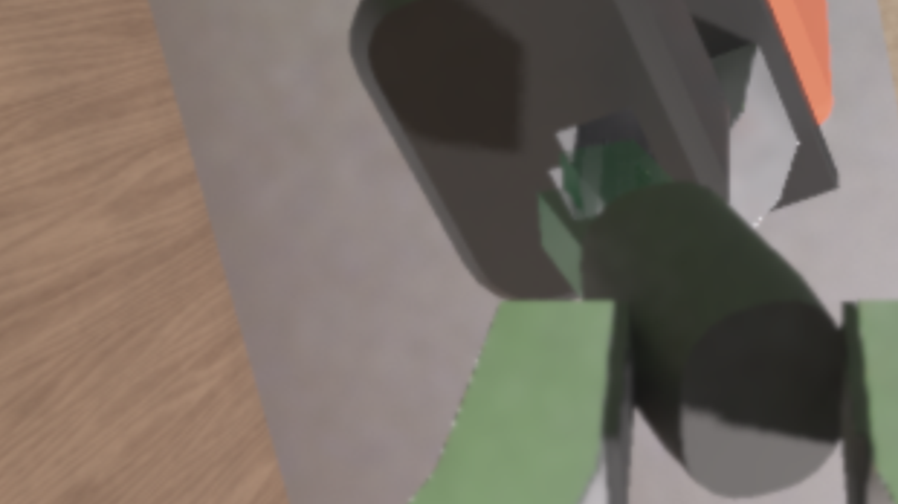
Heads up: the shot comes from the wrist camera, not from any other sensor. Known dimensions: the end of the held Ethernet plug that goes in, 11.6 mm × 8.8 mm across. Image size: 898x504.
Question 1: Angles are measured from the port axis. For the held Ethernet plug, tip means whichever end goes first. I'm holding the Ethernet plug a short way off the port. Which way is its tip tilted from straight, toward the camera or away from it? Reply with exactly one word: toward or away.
away
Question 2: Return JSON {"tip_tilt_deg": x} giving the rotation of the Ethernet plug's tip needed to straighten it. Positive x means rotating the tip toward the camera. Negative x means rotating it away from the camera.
{"tip_tilt_deg": 10}
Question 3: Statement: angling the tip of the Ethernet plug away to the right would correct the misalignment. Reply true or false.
true
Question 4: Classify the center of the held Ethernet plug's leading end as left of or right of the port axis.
left
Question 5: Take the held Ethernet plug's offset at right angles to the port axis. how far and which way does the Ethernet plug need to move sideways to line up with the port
1.5 mm right
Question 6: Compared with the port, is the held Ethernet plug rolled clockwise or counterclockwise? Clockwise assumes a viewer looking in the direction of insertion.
clockwise
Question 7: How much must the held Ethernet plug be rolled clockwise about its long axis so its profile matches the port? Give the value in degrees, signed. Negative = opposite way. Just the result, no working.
-21
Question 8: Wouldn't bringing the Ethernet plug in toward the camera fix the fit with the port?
No
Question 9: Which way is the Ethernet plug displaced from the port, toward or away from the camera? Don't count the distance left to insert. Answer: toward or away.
toward
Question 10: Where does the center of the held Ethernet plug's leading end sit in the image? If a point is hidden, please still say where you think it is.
[600, 207]
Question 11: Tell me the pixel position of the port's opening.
[620, 176]
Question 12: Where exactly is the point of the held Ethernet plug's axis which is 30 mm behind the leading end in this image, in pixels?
[728, 358]
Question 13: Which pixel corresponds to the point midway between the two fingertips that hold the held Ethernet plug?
[735, 355]
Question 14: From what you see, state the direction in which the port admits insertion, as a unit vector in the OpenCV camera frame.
[0.02, -0.55, 0.83]
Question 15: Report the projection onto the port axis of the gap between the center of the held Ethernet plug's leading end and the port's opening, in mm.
10.4 mm
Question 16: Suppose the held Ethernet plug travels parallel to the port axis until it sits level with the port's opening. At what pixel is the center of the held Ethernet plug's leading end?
[607, 149]
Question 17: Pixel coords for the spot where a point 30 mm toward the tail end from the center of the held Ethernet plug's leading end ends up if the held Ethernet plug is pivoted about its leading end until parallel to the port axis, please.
[575, 415]
